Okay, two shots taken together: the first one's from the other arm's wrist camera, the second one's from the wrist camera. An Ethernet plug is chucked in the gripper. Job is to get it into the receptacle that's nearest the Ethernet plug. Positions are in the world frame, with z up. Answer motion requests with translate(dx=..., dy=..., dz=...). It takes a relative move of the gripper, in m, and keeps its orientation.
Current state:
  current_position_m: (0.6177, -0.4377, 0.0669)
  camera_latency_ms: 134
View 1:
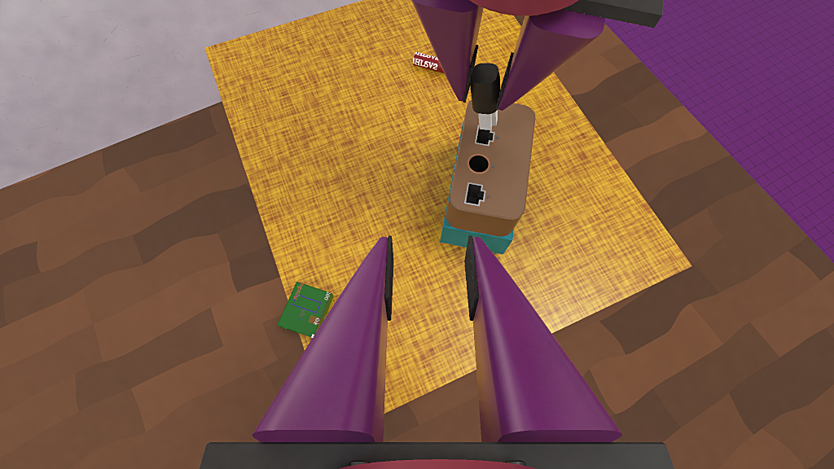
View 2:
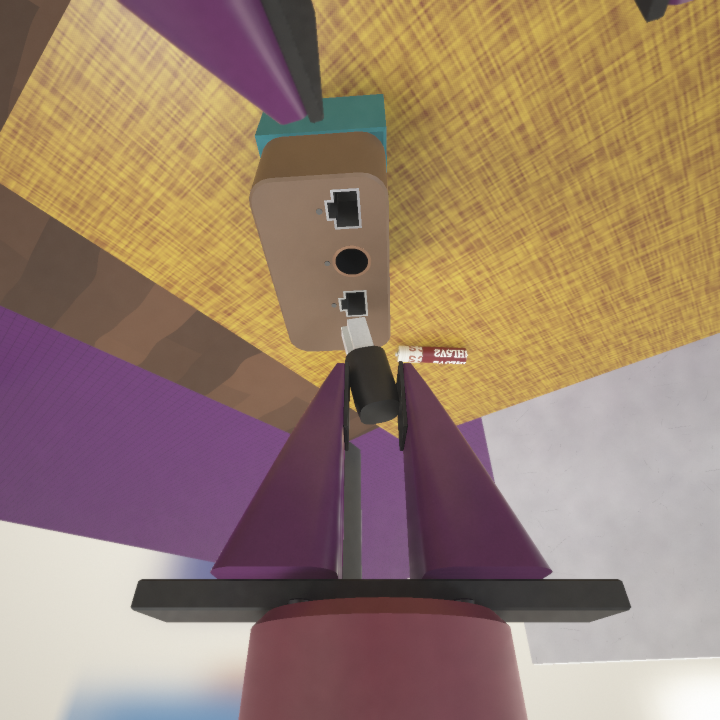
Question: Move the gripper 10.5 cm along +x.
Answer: translate(dx=0.1050, dy=0.0000, dz=0.0000)
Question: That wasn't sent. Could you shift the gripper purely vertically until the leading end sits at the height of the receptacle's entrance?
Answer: translate(dx=0.0000, dy=0.0000, dz=-0.0129)
